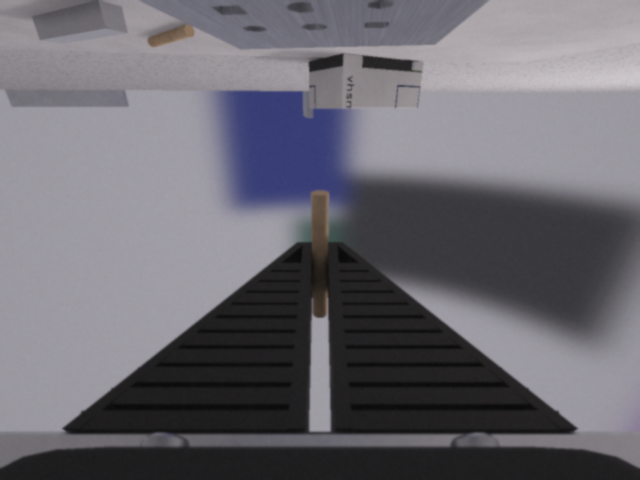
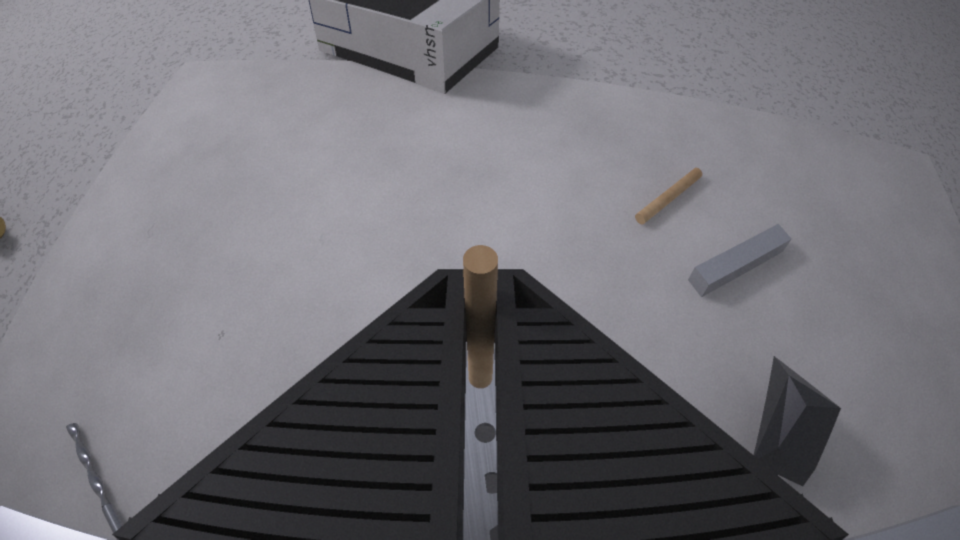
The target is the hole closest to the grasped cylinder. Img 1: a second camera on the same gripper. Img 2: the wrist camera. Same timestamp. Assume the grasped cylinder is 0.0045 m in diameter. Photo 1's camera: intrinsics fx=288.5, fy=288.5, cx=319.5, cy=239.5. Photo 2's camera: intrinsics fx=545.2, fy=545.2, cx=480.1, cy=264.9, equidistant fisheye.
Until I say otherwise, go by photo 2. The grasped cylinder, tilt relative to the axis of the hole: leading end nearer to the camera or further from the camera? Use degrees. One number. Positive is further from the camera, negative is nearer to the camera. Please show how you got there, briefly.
Leading end at (480, 377)
30 mm back along its center line: (480, 293)
If it were straight, that would be at (480, 293)
The difference has a component of 0.0 px further from the camera
At about 6.03 px/mm, that's 0.0 / 6.03 = 0.0 mm
Its back end leans asin(0.0 / 30) = 0° that way
So: 0
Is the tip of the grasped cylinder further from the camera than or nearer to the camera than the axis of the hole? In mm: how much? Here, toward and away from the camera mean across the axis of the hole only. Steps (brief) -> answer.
Photo 2: leading end at (480, 377), hole at (485, 432)
Photo 1: leading end at (319, 192), hole at (314, 27)
Let g be the gap along the axis, d the offset away from photo 2's camera, and s the offset to the right in photo 2
s ≈ -1.2 mm
In photo 2 it looks 10.4 mm out along the axis: 0.3 g + 0.95 d + 0.01 s = 10.4
In photo 1 it looks 33.9 mm out along the axis: 0.98 g + 0.2 d = 33.9
Solving: g = 34.6 mm, d = 0.0 mm
So: 0.0 mm
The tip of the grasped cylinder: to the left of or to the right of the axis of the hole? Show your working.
Leading end at (480, 377), hole at (485, 432)
Gap along the axis ≈ 34.6 mm
Pushed straight in, it lands at (480, 432)
Its miss has a component of 4.7 px to the left
Scale that way ≈ 4.08 px/mm
Offset = 4.7 / 4.08 = 1.2 mm
So: left
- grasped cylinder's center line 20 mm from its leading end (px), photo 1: (319, 261)
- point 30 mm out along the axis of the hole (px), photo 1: (315, 174)
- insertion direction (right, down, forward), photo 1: [0.00, -0.91, -0.42]
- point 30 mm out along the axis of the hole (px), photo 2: (486, 387)
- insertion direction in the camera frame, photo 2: [0.00, 0.57, 0.82]
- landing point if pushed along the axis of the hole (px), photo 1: (319, 27)
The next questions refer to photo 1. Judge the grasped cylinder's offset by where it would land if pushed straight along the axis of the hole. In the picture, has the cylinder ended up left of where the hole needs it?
No
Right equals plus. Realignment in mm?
-1.2 mm
